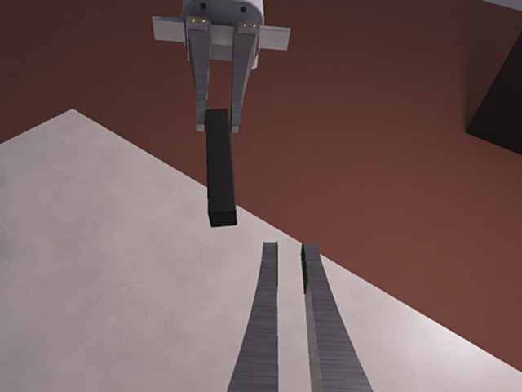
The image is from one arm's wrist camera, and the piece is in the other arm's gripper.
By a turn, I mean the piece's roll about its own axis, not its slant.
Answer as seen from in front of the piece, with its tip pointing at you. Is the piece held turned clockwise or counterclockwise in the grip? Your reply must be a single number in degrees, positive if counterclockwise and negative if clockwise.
6
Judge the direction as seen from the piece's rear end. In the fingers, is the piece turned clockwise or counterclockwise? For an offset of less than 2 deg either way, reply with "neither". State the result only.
Clockwise
